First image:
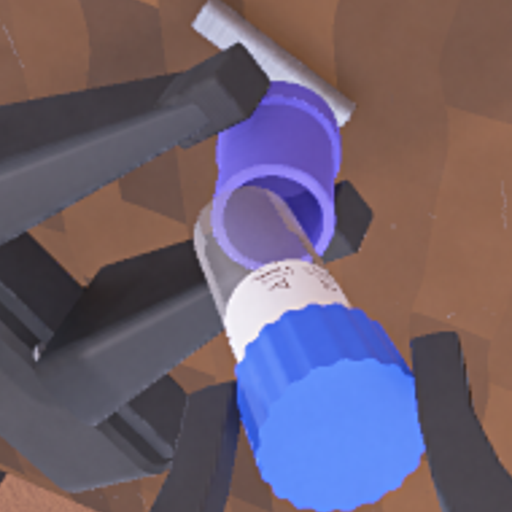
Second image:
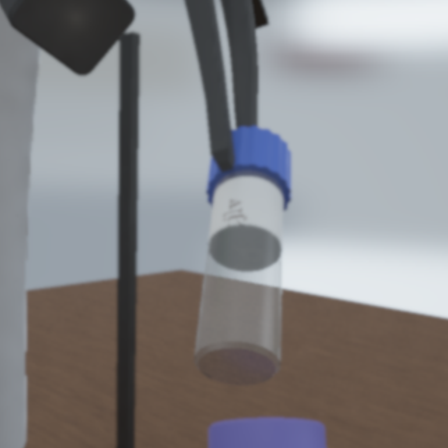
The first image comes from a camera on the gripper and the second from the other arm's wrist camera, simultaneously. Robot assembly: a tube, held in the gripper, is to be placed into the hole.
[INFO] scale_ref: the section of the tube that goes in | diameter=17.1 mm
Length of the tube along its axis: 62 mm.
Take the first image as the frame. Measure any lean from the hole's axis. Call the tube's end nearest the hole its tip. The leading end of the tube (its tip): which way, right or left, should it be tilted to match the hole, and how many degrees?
Right, 14°
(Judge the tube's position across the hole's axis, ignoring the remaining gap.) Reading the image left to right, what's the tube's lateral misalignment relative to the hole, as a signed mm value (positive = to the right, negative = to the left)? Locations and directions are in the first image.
-4.7 mm
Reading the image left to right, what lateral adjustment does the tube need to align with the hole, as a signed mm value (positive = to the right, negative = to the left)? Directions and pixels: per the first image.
+4.7 mm
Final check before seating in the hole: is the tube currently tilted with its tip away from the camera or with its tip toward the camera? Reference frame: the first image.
It is tilted with its tip 7° away from the camera.
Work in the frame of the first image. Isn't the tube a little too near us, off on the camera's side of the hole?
Yes
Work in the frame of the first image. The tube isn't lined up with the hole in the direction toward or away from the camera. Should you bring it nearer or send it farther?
Farther
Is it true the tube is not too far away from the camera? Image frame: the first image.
Yes
